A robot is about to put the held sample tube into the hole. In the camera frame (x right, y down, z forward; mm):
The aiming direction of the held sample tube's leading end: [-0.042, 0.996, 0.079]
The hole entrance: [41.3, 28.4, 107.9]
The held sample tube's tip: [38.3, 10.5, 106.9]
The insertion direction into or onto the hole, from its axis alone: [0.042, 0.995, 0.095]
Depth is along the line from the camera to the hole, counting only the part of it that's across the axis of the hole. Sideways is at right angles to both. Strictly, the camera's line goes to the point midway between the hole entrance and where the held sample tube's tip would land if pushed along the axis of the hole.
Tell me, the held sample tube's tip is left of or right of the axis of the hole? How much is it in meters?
Left, 0.002 m
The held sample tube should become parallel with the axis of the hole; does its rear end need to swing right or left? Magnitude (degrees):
Left, 4°
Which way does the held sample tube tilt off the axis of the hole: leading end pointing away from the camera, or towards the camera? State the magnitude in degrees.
Towards, 3°
